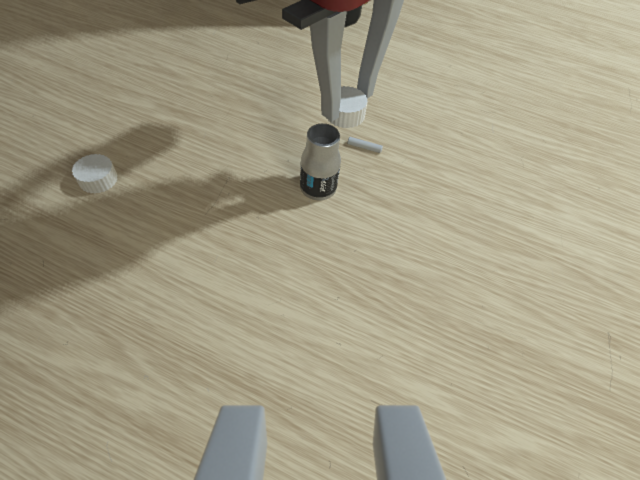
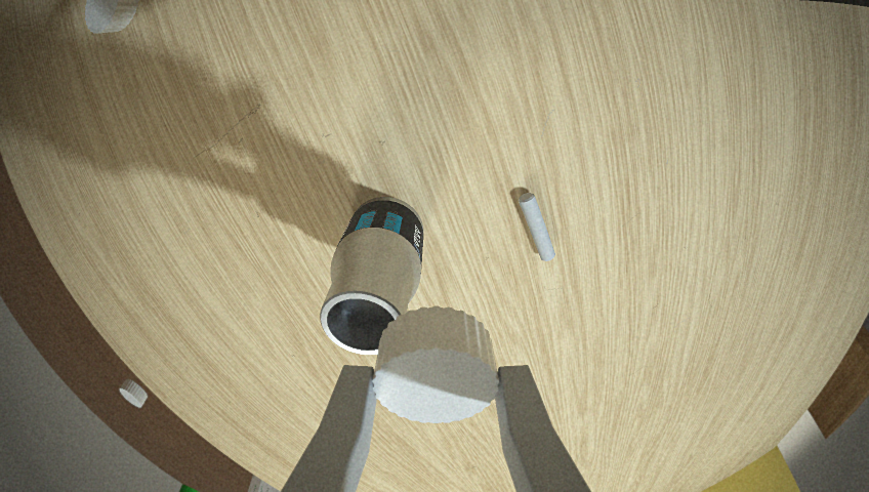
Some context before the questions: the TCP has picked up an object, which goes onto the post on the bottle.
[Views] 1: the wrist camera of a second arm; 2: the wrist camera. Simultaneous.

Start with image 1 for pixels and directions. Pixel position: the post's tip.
(323, 134)

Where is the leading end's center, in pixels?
(344, 114)

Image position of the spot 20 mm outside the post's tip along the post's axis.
(325, 113)

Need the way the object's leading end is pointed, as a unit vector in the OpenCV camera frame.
[-0.05, 0.57, 0.82]

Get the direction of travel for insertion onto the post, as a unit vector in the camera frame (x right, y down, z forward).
[-0.07, 0.55, 0.83]

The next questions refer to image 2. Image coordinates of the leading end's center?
(435, 349)

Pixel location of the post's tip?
(361, 326)

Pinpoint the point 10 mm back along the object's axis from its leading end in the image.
(435, 378)

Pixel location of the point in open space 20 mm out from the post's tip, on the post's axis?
(348, 381)

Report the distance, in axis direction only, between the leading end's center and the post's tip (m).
0.0074 m

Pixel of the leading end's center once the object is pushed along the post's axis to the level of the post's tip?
(435, 330)

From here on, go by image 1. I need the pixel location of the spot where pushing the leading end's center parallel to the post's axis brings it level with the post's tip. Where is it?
(343, 122)

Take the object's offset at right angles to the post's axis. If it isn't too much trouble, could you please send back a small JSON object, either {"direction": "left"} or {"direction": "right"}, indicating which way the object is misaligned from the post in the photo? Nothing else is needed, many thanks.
{"direction": "right"}

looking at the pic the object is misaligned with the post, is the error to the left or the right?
to the right

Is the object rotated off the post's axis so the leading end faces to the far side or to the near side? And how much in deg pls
Near side, 1 deg

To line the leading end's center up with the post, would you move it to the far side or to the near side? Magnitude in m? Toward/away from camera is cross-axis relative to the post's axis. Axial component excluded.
Near side, 0.0161 m

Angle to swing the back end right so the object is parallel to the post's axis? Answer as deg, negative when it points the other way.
1

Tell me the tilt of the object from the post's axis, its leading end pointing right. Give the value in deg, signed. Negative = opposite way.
1

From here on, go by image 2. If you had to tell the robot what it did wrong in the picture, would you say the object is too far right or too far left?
I'd say it's too far right.

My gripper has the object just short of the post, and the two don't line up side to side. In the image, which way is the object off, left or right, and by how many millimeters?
Right, 21.2 mm
